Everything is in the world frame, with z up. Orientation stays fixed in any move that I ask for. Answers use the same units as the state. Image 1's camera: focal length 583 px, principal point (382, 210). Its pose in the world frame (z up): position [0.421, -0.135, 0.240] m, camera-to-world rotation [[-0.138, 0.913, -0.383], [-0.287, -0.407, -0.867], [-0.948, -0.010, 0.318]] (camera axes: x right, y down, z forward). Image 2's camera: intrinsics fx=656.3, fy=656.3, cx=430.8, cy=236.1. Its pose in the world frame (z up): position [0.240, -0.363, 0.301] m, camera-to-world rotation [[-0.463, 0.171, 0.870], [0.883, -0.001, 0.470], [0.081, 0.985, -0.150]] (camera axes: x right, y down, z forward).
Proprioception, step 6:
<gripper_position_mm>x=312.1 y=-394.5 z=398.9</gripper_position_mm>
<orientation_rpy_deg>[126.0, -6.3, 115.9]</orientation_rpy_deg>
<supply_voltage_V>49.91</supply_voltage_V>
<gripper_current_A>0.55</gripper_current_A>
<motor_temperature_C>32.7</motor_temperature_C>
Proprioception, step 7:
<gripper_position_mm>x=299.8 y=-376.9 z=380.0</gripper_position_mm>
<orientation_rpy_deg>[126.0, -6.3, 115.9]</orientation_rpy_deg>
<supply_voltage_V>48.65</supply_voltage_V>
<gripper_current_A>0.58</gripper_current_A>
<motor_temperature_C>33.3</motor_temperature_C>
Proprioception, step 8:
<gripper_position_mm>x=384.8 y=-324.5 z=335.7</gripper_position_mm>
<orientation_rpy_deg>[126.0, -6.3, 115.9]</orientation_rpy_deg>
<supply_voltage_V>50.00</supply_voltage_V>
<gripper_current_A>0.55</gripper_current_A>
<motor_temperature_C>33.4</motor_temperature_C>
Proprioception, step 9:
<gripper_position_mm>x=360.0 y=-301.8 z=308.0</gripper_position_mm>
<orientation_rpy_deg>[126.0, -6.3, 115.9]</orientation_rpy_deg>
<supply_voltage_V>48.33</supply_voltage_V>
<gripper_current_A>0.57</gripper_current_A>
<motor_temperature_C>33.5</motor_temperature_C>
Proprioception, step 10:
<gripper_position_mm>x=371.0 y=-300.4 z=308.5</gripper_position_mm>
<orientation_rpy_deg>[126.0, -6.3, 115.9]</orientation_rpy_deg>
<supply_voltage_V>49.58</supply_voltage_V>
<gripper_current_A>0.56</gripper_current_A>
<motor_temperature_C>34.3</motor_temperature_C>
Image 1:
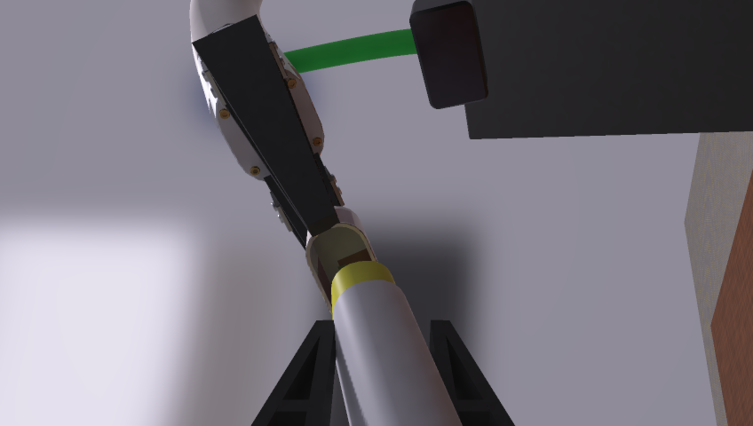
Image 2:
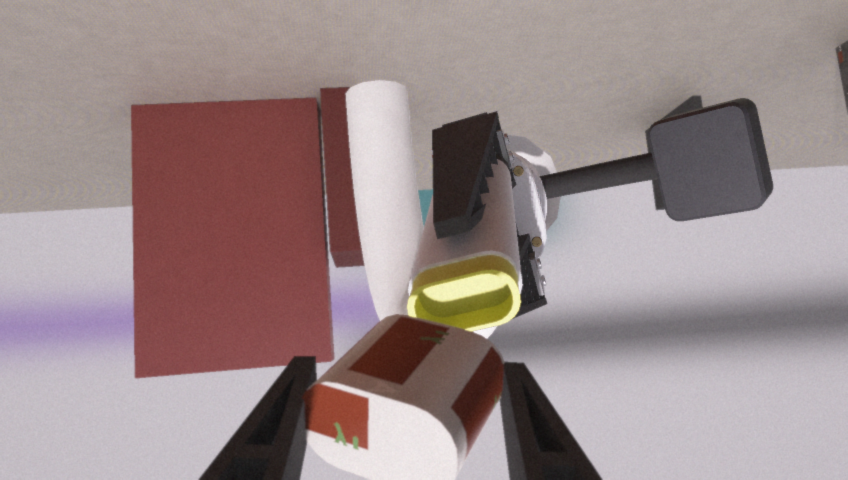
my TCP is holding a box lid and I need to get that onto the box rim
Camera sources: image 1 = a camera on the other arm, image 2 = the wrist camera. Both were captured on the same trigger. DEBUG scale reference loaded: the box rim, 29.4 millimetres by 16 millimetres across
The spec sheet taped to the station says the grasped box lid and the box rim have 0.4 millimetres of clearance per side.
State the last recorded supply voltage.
49.58 V
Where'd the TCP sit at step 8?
x=384.8 y=-324.5 z=335.7
